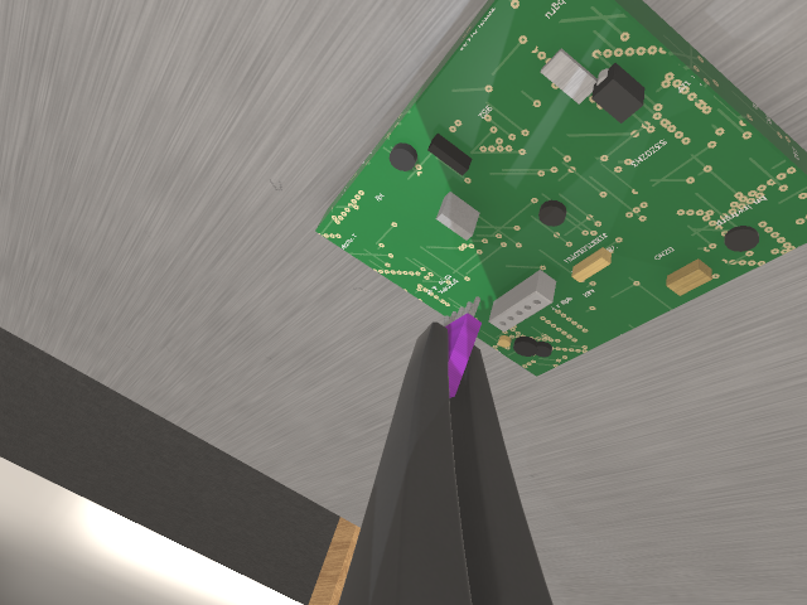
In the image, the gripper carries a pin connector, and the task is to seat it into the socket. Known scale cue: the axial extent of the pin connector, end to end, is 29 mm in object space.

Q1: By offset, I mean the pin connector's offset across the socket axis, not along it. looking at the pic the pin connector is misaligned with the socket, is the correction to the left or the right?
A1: to the right
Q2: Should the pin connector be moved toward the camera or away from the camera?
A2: away from the camera
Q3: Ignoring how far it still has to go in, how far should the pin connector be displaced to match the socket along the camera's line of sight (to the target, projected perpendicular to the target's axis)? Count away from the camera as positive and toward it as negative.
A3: +4 mm
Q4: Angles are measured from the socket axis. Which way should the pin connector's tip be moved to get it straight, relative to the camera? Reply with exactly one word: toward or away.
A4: away
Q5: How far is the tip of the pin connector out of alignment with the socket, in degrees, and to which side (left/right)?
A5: 4 degrees, right
